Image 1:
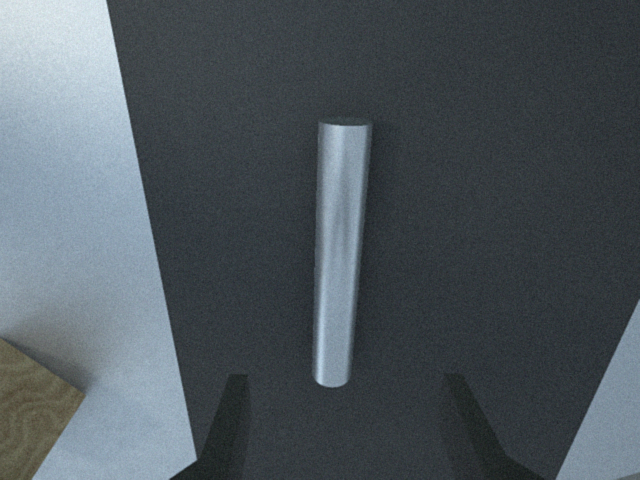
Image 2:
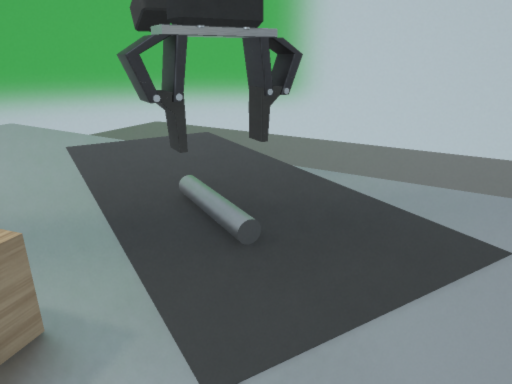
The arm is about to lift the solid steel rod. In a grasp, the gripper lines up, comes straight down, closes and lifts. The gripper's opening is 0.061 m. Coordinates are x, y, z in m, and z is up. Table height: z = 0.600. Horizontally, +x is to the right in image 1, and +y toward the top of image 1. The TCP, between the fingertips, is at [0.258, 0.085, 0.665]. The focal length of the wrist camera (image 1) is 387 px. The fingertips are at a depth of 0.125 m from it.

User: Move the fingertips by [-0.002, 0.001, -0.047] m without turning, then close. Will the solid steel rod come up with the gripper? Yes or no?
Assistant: No

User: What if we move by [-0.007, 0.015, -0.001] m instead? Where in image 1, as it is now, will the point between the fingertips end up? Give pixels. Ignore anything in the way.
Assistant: [324, 360]

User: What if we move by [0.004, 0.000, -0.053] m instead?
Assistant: [346, 300]

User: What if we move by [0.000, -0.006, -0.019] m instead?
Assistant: [341, 366]

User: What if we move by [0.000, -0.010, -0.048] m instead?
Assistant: [336, 325]

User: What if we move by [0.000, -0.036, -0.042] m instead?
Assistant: [336, 379]

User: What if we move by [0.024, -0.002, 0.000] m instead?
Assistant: [418, 399]
